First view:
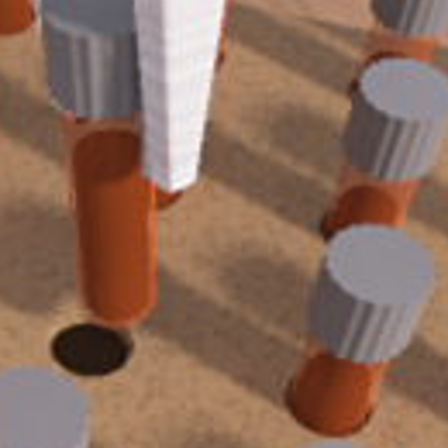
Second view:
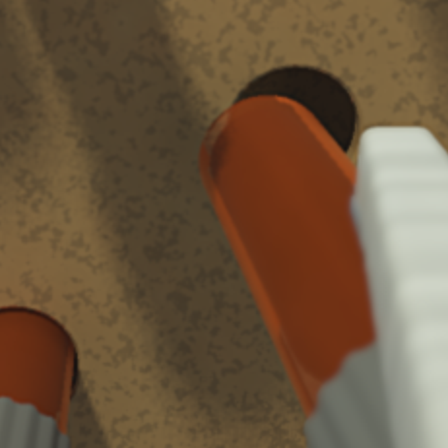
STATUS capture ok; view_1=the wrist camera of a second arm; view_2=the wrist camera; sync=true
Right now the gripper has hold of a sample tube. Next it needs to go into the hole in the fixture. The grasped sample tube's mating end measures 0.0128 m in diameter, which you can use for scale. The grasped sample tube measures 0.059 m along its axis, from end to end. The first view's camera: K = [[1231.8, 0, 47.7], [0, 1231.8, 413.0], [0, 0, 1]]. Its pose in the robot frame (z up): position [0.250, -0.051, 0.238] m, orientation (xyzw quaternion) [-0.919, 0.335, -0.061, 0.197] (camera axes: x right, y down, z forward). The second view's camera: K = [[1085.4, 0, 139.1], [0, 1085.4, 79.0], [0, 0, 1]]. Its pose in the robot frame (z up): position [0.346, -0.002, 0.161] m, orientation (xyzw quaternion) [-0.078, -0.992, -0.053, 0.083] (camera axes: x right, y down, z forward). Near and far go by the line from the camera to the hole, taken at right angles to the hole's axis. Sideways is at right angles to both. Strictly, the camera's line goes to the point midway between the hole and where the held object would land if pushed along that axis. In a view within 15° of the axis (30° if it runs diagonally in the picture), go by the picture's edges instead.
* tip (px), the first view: [117, 302]
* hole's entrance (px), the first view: [90, 343]
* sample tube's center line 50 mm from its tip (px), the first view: [105, 55]
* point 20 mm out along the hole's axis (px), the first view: [99, 261]
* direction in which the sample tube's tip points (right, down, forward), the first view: [0.08, 0.58, 0.81]
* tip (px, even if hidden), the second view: [260, 154]
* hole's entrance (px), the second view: [294, 132]
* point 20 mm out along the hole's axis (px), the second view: [327, 198]
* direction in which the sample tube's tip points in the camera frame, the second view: [-0.12, -0.29, 0.95]
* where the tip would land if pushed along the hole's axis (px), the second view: [252, 130]
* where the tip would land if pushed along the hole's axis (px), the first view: [113, 333]
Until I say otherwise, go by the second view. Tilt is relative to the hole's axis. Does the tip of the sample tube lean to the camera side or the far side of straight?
It leans to the camera side, by 5°.
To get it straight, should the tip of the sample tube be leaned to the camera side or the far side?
Lean it 5° to the far side.
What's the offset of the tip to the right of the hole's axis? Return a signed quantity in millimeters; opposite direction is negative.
-4.0
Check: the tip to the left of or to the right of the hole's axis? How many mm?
left, 4.0 mm
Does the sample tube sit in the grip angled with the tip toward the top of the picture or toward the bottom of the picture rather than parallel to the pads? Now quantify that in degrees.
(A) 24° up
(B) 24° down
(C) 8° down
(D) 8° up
C
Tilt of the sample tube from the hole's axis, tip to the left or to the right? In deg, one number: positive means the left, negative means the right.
4
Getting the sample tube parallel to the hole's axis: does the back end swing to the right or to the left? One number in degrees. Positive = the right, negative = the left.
-4
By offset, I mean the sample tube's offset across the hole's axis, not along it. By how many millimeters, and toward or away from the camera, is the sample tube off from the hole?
2.1 mm toward the camera.
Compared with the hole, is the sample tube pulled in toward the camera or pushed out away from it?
Pulled in
